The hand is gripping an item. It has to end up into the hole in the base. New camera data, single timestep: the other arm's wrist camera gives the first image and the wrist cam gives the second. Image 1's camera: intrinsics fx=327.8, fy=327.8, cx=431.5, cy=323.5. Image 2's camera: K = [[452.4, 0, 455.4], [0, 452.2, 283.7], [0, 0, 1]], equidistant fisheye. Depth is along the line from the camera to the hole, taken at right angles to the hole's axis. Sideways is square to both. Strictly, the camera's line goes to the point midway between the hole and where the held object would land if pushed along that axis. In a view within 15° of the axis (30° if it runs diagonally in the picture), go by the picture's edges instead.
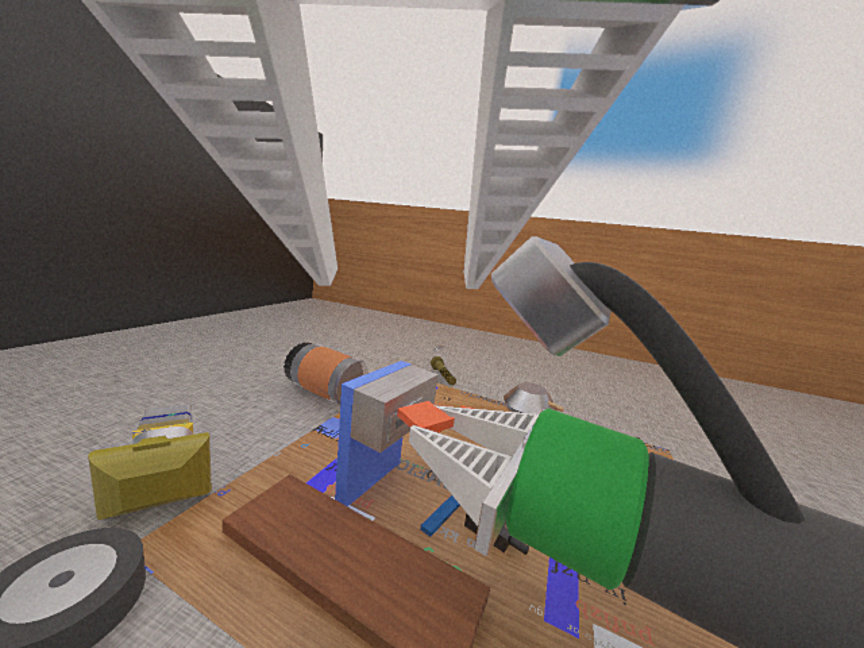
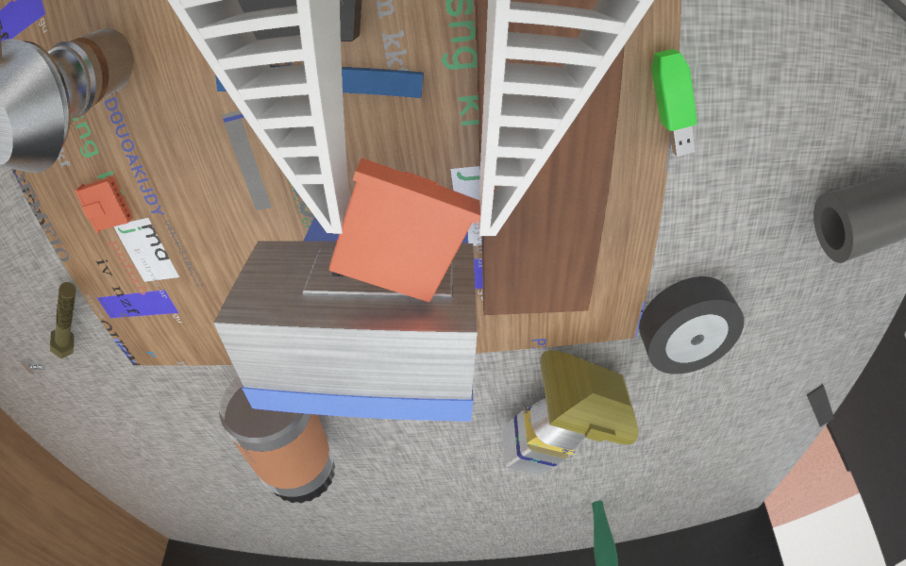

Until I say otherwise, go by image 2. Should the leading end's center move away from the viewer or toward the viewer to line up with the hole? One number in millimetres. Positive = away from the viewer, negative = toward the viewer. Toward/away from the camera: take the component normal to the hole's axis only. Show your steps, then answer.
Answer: Image 2: leading end at (381, 279), hole at (380, 269)
Image 1: leading end at (413, 408), hole at (406, 418)
Let g be the gap along the axis, d the offset away from image 2's camera, and s the offset to the right in image 2
s ≈ 0.0 mm
In image 2 it looks -2.2 mm out along the axis: 0.79 g + 0.62 d = -2.2
In image 1 it looks -7.3 mm across the axis (down is positive): 0.7 d + 0.71 s = -7.3
Solving: g = 5.4 mm, d = -10.4 mm
Answer: 10.4
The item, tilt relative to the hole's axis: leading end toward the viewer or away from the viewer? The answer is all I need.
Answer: away
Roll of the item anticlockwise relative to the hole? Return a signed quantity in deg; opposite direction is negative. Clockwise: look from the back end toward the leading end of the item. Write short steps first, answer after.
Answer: Across its leading end, its midline runs from (330, 263) to (430, 295)
Matched to the hole, that would run from (330, 263) to (430, 295)
So it's rolled about 0°
Answer: 0
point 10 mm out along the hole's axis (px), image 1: (419, 423)
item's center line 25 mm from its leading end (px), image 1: (436, 426)
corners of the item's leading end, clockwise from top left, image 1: (397, 408), (428, 400), (427, 408), (396, 416)
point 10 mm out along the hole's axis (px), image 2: (376, 237)
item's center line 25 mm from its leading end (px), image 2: (419, 189)
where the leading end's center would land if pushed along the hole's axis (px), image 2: (382, 297)
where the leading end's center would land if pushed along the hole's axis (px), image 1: (406, 405)
